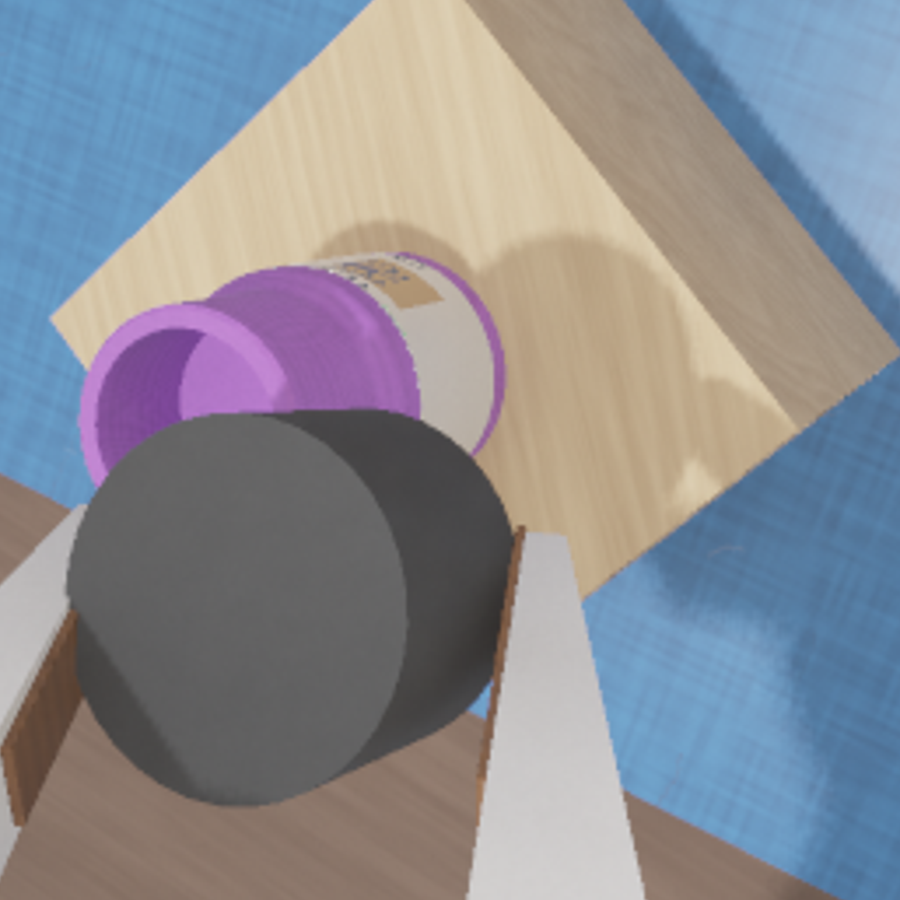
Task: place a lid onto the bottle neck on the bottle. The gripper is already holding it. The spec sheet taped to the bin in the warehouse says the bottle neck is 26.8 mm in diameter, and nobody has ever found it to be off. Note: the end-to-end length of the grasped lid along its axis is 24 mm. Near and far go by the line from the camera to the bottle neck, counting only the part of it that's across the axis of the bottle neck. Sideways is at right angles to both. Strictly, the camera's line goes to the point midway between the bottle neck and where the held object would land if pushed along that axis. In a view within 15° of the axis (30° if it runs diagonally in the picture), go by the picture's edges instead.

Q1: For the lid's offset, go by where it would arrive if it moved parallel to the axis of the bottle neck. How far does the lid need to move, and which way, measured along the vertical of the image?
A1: 20.0 mm toward the top

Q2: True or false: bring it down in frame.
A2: False

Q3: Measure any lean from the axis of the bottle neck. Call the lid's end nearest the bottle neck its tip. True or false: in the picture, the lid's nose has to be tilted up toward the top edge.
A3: True

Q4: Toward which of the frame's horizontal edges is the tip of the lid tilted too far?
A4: Toward the bottom edge

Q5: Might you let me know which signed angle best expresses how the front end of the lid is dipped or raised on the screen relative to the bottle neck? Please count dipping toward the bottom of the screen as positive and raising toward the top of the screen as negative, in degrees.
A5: +7°

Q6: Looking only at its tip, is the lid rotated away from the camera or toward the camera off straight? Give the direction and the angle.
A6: Away from the camera, 3°

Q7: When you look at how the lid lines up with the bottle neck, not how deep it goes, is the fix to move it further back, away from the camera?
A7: Yes
